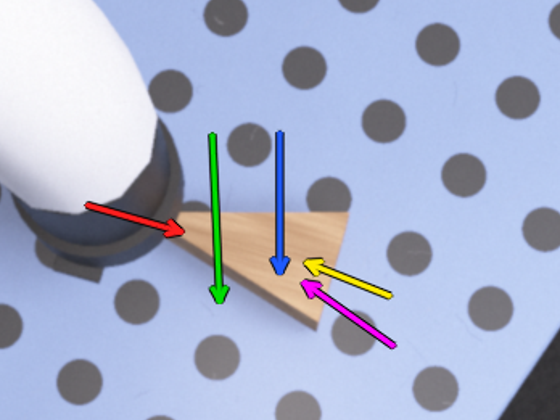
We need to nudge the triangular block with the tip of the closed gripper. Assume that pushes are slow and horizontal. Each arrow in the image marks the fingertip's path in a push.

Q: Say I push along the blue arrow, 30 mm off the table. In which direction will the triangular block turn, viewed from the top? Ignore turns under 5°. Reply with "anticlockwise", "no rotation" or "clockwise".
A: clockwise
